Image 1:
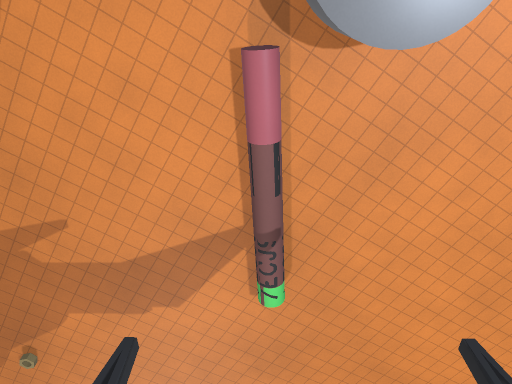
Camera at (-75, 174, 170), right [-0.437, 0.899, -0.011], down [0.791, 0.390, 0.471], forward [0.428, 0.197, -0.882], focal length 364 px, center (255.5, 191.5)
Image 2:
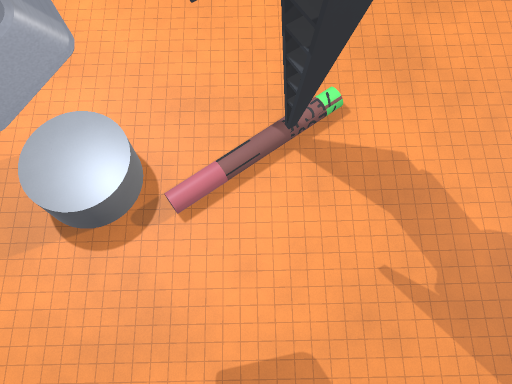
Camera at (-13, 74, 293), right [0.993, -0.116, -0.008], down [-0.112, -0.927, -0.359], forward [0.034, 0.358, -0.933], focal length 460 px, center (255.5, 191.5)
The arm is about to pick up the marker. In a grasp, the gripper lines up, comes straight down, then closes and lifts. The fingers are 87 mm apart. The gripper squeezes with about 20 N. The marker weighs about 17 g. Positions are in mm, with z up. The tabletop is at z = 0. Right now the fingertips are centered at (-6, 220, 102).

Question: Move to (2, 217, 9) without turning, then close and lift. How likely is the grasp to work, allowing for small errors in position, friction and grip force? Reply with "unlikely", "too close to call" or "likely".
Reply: too close to call

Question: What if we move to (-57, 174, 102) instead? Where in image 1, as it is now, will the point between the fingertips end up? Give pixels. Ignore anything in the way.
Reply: (216, 97)

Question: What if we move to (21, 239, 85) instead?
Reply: (304, 365)

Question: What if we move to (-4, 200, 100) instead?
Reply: (229, 317)

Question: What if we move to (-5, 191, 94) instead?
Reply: (201, 288)

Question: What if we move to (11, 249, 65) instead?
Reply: (334, 313)

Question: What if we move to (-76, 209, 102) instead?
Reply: (432, 89)
